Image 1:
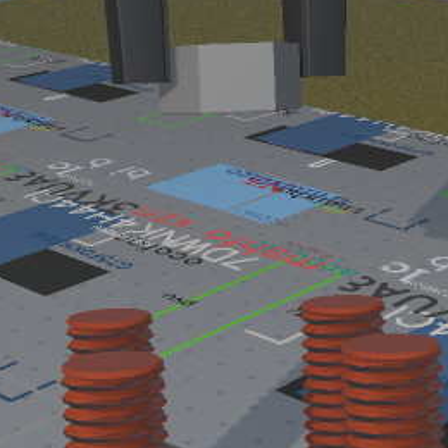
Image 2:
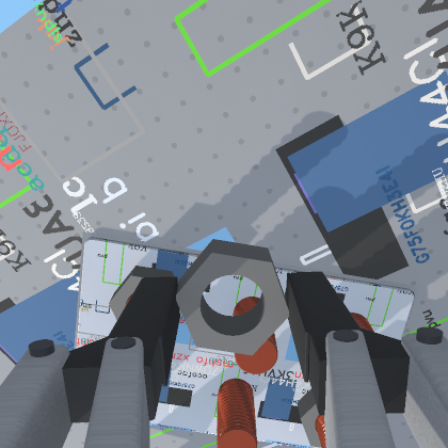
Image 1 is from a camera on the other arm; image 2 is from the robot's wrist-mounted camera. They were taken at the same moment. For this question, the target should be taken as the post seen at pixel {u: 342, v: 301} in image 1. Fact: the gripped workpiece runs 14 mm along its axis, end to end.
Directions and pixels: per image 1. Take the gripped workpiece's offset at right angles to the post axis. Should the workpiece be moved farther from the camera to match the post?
No
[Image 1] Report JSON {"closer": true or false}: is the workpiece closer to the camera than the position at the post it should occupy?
{"closer": false}
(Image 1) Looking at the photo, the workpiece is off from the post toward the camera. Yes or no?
No
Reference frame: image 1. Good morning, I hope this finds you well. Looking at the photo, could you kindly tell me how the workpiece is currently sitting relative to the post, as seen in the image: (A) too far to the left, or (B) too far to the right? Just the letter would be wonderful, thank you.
A
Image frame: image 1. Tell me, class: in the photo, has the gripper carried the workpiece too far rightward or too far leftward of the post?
It has carried it too far leftward.
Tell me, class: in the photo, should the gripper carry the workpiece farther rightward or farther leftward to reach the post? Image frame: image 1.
It should carry it farther rightward.
